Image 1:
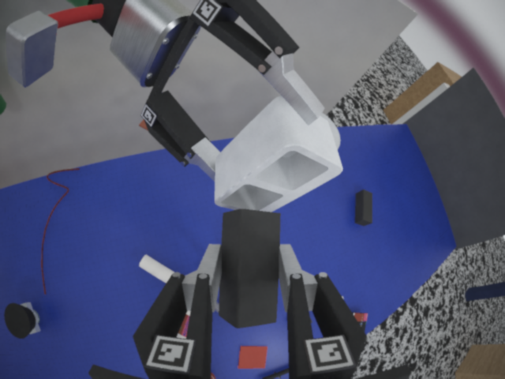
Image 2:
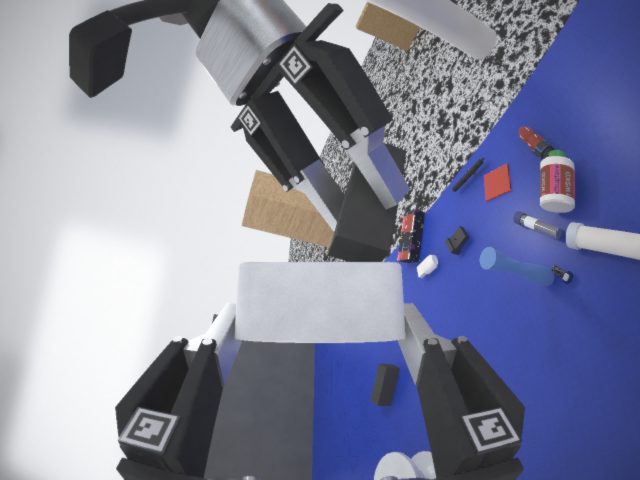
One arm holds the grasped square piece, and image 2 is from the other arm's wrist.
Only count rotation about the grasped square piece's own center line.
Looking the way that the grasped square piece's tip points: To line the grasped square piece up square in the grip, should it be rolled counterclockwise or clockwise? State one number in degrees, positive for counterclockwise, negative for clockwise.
29

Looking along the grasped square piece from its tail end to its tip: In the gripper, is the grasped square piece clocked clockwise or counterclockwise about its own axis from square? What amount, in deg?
29 degrees clockwise

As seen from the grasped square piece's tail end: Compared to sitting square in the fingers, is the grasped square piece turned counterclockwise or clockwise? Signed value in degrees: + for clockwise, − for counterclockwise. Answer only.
29

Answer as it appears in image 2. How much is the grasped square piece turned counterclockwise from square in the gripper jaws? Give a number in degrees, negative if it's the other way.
29
